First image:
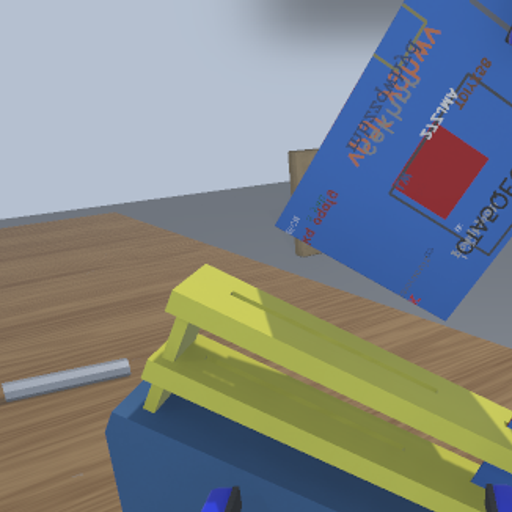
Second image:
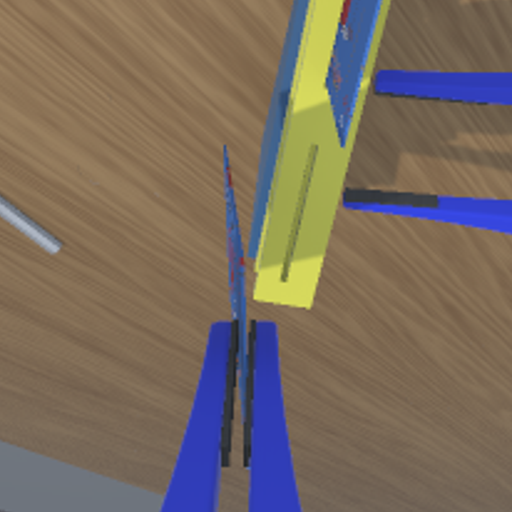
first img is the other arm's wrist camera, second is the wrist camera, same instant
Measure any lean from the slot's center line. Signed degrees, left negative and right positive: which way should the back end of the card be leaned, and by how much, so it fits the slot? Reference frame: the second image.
-6.2°
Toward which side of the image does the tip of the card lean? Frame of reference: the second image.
Left
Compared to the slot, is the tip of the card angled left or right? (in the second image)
Left.
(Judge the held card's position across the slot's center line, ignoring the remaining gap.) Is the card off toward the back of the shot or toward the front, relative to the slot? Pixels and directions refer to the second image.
Toward the front
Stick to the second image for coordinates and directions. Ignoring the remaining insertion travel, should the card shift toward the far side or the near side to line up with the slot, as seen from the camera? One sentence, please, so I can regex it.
It should shift toward the far side.
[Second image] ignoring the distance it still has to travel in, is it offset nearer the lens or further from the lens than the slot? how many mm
nearer the lens, 2.8 mm
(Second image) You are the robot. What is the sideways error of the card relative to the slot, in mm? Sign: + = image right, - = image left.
-24.2 mm
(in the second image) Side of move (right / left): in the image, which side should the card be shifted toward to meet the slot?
Right
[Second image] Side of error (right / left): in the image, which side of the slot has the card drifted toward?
Left
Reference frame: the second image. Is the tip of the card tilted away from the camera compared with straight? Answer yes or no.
yes
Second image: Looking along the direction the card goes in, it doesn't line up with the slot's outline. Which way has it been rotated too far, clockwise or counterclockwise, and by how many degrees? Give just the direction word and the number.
counterclockwise 11.2
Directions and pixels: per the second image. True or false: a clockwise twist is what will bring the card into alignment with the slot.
True
